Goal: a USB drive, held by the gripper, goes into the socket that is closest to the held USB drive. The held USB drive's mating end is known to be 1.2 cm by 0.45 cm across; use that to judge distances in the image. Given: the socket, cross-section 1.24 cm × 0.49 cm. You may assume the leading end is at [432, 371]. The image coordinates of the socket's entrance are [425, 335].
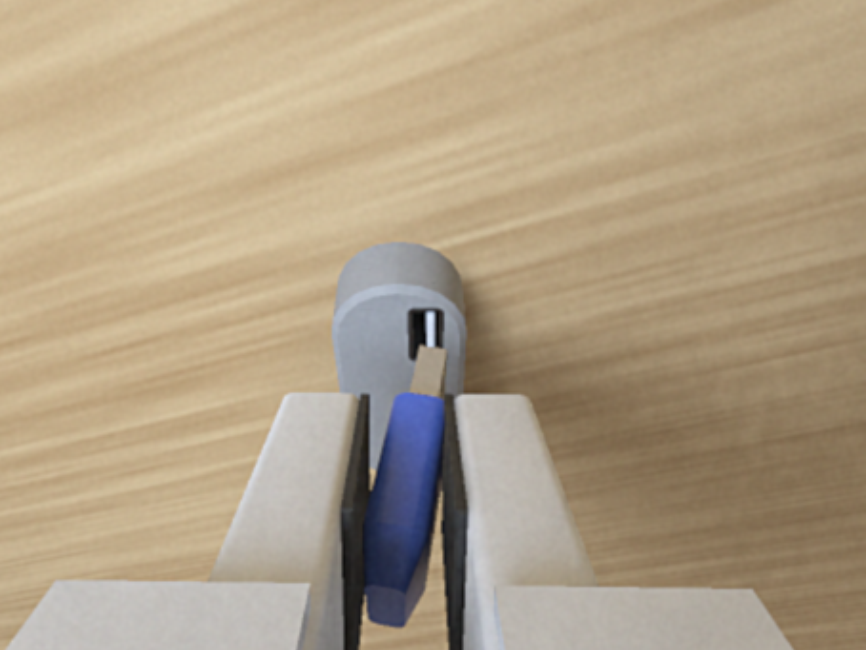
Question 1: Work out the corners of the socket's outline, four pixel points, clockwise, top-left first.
[412, 311], [439, 311], [438, 357], [413, 358]
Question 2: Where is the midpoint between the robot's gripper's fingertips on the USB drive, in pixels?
[406, 463]
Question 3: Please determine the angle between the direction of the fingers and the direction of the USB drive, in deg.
27°
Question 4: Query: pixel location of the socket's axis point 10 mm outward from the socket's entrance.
[426, 376]
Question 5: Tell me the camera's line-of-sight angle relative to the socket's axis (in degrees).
46°
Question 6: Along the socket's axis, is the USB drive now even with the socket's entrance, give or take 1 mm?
No
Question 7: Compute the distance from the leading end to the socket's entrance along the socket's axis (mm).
13 mm
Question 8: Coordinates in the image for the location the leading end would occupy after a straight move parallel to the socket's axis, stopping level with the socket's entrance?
[431, 316]
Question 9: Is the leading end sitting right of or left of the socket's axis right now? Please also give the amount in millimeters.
Right, 1 mm
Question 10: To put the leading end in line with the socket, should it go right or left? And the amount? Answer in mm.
Left, 1 mm
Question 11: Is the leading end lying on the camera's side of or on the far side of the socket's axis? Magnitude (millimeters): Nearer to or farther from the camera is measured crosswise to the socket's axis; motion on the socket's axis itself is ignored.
Camera's side, 5 mm
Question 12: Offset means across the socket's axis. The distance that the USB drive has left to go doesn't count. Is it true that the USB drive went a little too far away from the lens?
No
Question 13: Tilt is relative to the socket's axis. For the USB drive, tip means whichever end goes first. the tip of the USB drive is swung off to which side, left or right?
right
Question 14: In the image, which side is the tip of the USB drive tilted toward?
Right
